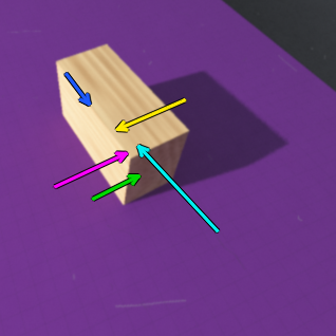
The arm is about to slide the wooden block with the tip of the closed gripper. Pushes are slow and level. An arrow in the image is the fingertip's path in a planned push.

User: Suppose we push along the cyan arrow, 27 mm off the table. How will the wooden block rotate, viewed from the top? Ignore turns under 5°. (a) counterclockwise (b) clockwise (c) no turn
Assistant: c
